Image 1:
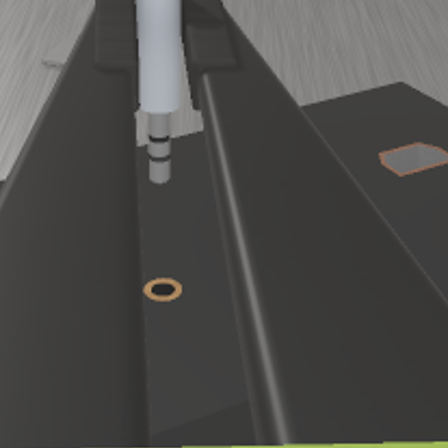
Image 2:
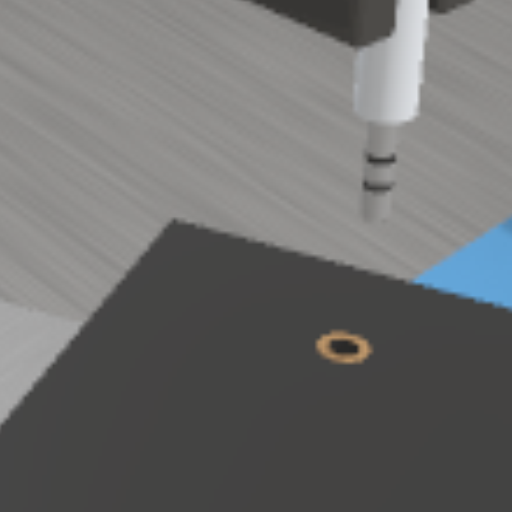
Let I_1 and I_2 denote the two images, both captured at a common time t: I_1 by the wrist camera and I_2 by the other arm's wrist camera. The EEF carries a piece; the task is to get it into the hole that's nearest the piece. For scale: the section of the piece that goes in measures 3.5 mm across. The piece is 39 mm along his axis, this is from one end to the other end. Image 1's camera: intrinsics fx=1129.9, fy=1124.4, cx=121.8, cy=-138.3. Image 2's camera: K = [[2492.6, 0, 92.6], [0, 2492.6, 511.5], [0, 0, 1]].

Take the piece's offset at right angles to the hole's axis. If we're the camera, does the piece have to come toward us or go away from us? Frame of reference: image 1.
toward us

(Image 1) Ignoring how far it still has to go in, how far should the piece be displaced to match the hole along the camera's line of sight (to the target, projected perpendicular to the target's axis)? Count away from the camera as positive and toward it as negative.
-1.8 mm

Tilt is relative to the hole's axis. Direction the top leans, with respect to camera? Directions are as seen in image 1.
Toward the camera.
